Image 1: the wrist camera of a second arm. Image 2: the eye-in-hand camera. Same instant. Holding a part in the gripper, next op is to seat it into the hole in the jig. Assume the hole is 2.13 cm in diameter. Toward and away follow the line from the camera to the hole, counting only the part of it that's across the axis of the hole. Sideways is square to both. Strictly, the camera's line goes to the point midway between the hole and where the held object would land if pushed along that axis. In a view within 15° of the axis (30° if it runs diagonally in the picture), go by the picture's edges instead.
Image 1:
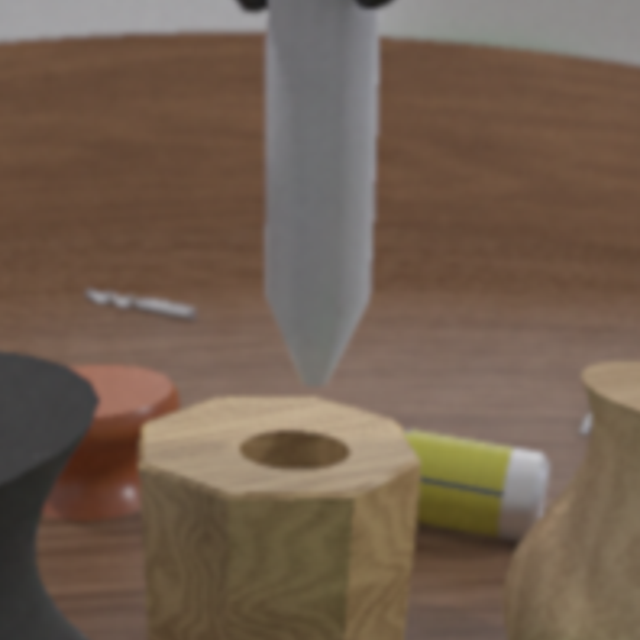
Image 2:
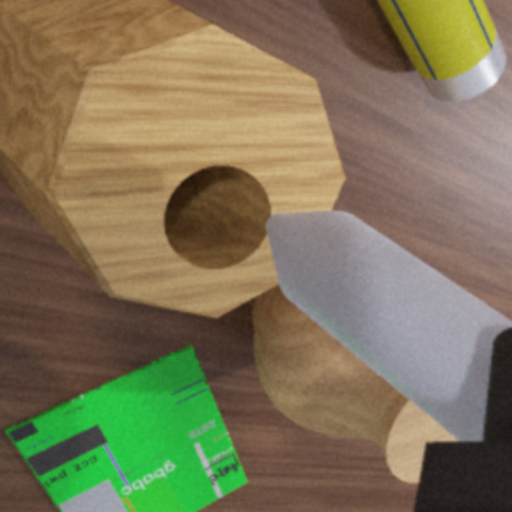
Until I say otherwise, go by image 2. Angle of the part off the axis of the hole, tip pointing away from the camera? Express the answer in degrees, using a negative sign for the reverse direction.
0

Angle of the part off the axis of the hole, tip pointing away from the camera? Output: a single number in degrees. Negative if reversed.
0

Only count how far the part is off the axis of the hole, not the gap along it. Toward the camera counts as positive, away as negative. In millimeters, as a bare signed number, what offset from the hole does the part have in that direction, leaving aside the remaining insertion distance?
-2.3
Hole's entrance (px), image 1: (294, 449)
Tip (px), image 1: (314, 382)
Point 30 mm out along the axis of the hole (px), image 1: (298, 295)
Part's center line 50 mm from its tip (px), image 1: (321, 119)
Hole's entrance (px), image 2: (220, 219)
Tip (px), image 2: (277, 224)
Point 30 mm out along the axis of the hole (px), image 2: (300, 283)
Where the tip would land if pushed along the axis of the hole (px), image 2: (247, 202)
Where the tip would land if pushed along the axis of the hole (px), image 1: (312, 440)
